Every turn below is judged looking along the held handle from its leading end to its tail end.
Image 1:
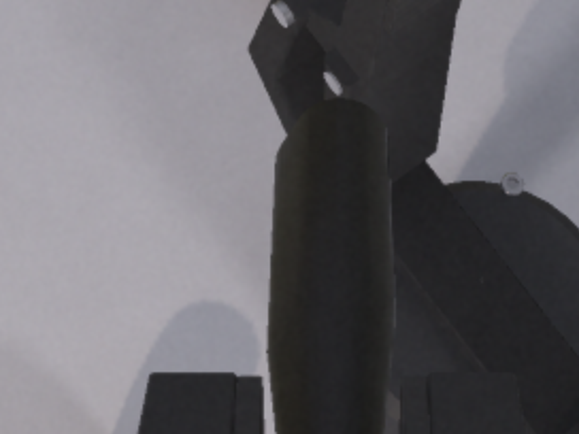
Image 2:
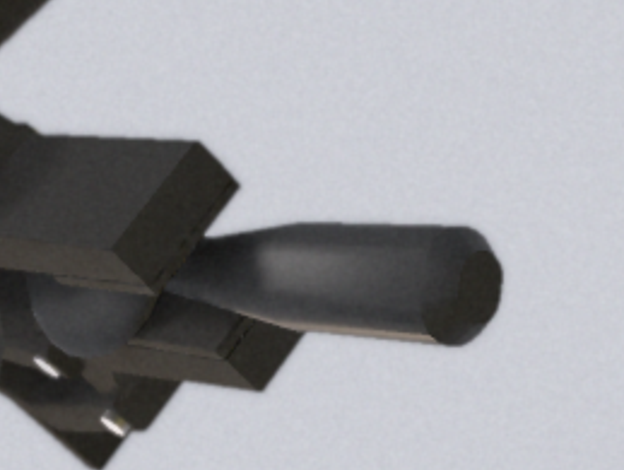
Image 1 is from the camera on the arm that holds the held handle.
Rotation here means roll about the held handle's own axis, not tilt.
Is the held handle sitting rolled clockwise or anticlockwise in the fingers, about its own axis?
Anticlockwise
